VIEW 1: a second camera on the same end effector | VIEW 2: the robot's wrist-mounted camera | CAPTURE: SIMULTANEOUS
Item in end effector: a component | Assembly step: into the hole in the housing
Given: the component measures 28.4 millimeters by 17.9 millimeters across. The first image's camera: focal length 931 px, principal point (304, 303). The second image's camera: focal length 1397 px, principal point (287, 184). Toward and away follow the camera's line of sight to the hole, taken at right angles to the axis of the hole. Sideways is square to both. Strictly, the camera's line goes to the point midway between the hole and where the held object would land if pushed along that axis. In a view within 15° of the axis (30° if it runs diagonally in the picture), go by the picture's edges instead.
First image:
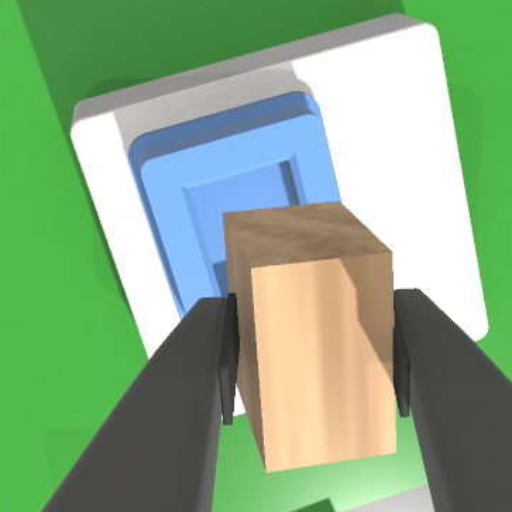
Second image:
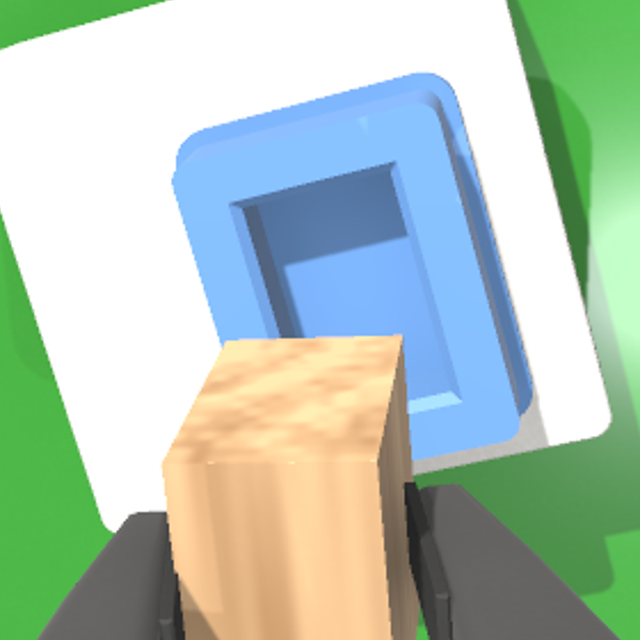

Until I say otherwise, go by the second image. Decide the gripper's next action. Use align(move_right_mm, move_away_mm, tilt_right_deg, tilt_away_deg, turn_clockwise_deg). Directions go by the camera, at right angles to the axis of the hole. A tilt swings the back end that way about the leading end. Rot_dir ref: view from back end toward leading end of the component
align(-3.1, -4.8, 0, -3, -11)
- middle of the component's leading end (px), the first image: (286, 295)
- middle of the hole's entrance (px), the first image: (260, 248)
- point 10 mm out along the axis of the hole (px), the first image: (268, 265)
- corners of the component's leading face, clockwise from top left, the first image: (222, 212), (339, 200), (345, 370), (236, 385)
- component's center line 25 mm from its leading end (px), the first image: (323, 357)
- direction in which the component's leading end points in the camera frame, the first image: [-0.21, -0.33, 0.92]
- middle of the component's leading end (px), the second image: (325, 467)
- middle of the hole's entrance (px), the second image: (345, 303)
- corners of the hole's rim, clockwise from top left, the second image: (240, 210), (389, 172), (450, 395), (304, 427)
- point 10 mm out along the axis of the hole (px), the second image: (337, 327)
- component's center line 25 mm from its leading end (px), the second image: (288, 600)
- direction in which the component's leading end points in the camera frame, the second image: [0.15, -0.26, 0.95]
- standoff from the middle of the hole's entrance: 38.4 mm
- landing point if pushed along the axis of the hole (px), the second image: (359, 344)
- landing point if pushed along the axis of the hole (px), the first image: (251, 221)
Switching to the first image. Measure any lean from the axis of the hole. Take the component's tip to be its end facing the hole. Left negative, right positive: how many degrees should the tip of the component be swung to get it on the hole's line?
1.8°
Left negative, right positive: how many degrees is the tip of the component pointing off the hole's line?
-1.8°
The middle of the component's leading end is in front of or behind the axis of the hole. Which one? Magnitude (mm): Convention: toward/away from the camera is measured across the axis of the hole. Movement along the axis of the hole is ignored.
in front, 5.7 mm
